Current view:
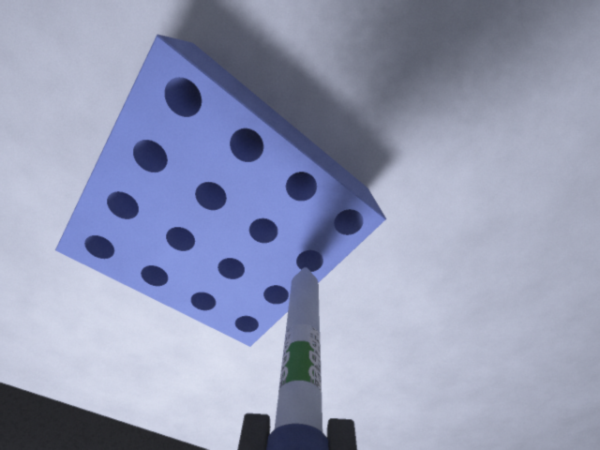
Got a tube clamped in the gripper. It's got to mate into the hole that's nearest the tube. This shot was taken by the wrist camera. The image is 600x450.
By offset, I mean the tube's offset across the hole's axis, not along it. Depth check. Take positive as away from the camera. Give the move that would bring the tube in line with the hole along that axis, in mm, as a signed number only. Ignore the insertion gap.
-1.7
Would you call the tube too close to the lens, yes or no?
No
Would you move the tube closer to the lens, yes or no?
Yes
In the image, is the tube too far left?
Yes
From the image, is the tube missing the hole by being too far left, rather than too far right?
Yes
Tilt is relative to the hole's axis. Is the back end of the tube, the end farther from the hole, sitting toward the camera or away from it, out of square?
Toward the camera
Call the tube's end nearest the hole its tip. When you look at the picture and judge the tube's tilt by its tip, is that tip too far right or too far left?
The tip is too far right.
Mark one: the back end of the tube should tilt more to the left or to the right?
right
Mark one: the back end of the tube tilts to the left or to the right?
left
